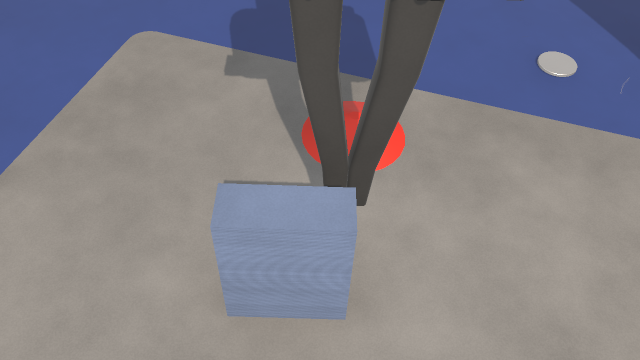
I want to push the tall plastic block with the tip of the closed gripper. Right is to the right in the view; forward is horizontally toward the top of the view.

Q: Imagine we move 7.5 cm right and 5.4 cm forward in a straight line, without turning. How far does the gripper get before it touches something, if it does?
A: All the way
